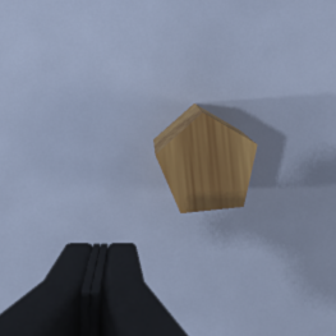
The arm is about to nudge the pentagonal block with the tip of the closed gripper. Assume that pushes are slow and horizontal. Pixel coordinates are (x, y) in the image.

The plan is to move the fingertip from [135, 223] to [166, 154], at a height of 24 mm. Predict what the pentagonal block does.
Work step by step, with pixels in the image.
In the image, it goes mostly up.
The center of mass is at [202, 157]. Projected to the push's height, it's at [206, 163].
The push's line passes left of the center of mass.
Pushing up, left of the center of mass, turns it clockwise.
Answer: It slides, and turns clockwise by about 25° (seen from above).
